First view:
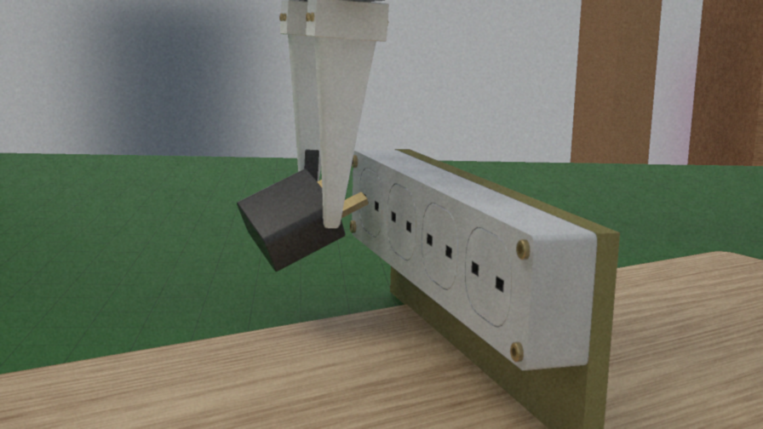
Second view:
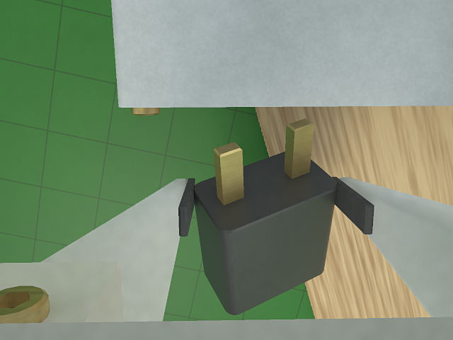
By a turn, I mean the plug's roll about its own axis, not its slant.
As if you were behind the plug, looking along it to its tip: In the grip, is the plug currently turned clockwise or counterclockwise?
clockwise
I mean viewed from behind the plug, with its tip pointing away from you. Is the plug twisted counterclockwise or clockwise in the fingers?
clockwise
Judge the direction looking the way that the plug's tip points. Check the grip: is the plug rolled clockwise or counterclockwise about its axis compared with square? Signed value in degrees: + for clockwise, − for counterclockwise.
25.6
